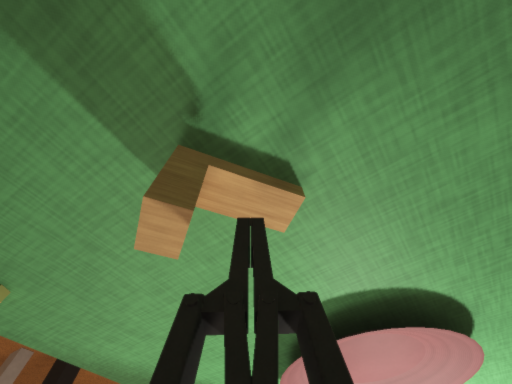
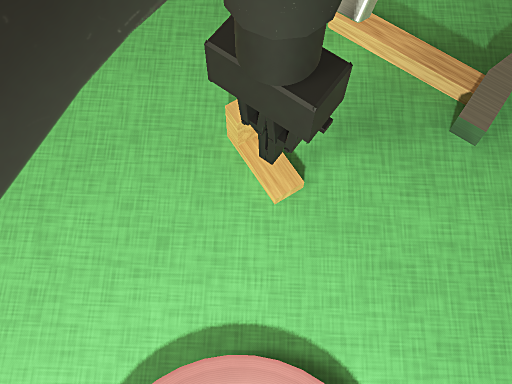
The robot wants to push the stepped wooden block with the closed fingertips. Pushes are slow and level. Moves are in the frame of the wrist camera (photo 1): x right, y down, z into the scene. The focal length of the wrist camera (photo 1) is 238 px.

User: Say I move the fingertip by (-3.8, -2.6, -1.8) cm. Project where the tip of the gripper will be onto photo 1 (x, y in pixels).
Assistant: (171, 180)

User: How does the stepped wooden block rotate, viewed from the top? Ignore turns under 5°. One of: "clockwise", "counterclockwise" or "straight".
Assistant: counterclockwise
